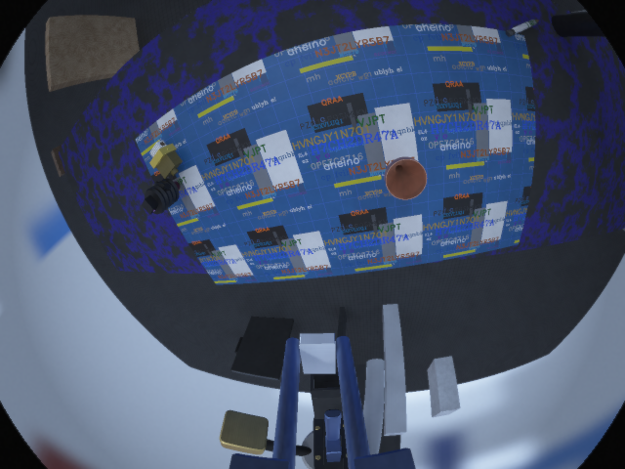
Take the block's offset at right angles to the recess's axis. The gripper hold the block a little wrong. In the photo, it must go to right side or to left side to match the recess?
Right side
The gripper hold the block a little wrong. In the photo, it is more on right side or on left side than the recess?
Left side
